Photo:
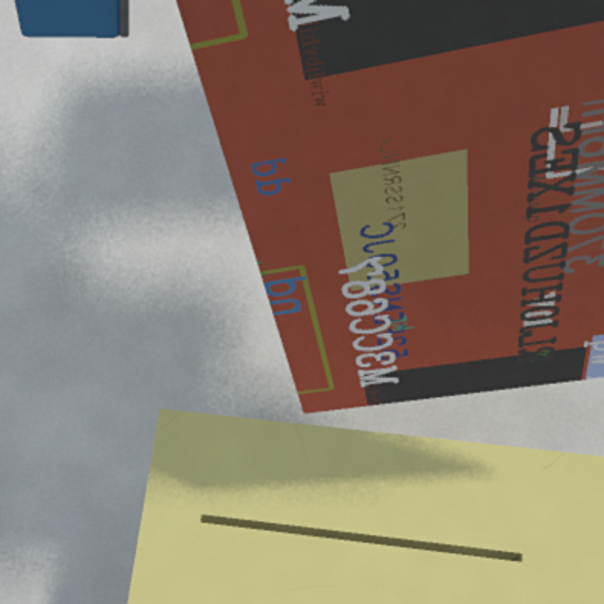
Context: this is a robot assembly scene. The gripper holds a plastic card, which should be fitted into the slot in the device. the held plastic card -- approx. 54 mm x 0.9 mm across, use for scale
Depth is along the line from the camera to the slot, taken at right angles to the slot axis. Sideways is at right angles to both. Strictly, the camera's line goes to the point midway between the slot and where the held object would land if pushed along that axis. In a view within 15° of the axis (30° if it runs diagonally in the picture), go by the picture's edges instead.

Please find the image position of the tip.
(518, 385)
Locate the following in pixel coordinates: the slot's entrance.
(357, 537)
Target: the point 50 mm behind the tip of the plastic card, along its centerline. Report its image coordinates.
(535, 117)
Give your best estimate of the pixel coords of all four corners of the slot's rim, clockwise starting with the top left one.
(205, 514), (517, 552), (517, 561), (204, 522)
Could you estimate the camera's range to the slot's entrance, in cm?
19.0 cm
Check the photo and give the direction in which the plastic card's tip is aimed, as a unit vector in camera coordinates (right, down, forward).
[0.29, 0.48, 0.83]
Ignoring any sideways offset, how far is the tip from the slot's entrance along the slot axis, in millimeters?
55.7 mm
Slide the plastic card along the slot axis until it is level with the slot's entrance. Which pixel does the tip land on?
(438, 546)
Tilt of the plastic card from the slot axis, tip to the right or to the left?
right
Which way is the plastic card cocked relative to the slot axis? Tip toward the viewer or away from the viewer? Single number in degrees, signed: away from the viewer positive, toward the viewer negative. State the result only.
6
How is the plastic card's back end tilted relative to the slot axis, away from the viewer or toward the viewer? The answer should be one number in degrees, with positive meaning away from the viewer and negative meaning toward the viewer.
-6
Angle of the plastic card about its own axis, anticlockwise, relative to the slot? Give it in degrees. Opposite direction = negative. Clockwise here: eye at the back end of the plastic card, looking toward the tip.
9
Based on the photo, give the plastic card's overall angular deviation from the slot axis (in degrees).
12 degrees
